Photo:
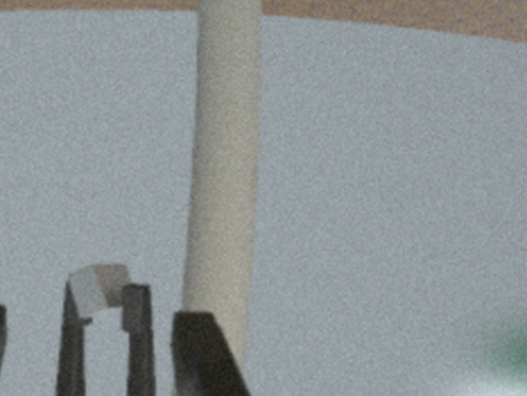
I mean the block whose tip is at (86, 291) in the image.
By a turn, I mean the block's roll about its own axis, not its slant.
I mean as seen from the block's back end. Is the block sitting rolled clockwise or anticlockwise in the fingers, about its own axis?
clockwise
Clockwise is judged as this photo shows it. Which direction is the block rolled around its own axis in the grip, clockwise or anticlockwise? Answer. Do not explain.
anticlockwise
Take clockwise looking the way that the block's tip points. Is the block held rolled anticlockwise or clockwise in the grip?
clockwise
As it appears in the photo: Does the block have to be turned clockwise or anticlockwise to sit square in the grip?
clockwise
